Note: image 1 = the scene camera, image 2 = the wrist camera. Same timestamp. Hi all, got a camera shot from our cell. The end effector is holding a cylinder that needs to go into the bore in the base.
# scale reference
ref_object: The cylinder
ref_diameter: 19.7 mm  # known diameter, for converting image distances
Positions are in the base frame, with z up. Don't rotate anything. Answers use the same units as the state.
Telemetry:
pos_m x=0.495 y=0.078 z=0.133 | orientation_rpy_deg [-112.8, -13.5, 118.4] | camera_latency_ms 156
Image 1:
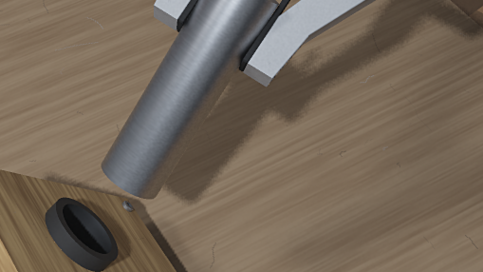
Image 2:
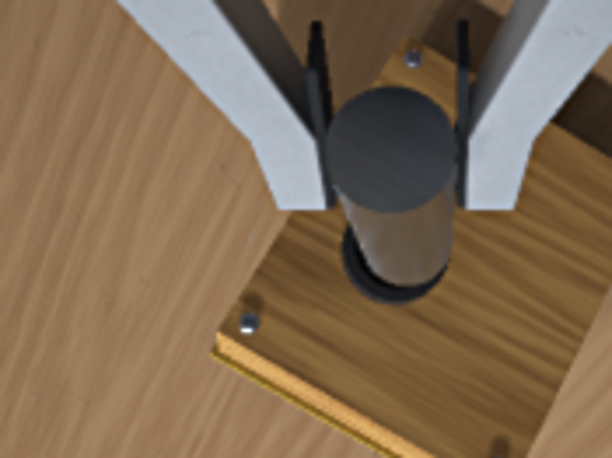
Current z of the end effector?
0.133
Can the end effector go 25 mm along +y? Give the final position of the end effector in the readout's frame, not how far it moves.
x=0.495 y=0.103 z=0.133
